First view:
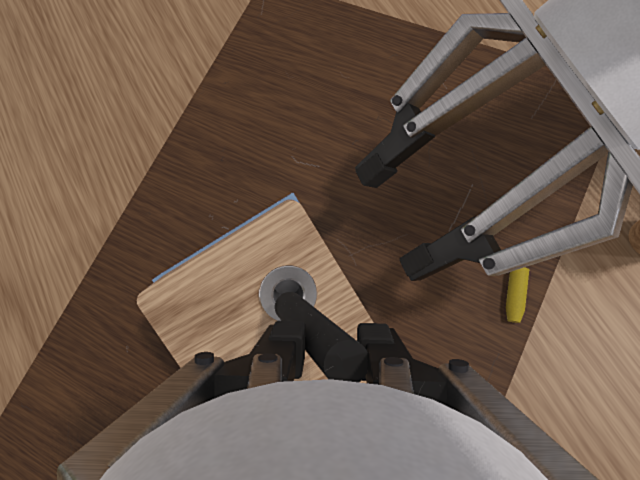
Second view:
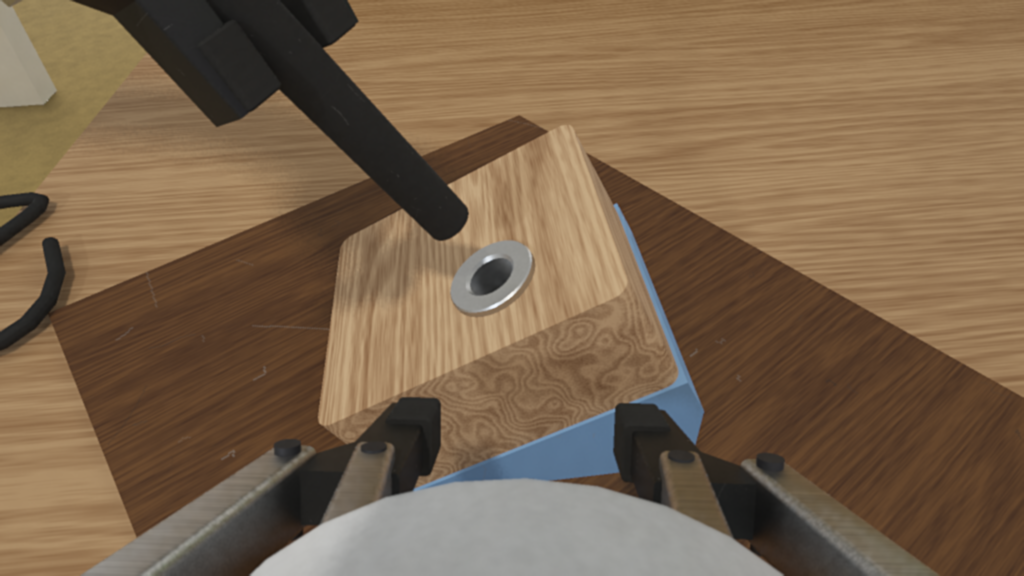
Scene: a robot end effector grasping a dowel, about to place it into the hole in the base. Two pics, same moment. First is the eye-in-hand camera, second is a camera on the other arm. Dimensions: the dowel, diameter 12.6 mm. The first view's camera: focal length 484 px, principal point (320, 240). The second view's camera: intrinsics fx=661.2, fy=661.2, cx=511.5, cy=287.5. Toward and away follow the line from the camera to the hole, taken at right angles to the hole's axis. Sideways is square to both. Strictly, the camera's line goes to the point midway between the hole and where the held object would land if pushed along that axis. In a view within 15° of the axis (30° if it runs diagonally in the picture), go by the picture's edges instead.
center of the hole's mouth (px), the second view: (489, 274)
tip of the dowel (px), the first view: (289, 306)
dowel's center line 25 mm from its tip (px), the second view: (392, 163)
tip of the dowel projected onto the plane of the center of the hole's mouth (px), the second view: (489, 273)
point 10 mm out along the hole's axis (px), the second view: (472, 251)
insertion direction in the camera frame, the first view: [-0.09, -0.10, 0.99]
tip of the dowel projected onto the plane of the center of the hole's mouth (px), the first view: (287, 295)
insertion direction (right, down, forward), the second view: [0.46, 0.62, 0.63]
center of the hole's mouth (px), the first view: (288, 294)

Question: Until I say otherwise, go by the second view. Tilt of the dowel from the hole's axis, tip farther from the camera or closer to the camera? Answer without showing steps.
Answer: farther

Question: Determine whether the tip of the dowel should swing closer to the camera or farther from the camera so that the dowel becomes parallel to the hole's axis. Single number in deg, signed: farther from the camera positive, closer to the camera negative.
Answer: -7.7

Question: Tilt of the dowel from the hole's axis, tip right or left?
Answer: right

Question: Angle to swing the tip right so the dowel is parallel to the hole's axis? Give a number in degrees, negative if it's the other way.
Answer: -5.3
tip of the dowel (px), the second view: (449, 221)
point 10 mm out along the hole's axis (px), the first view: (289, 299)
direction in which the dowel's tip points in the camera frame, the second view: [0.48, 0.49, 0.73]
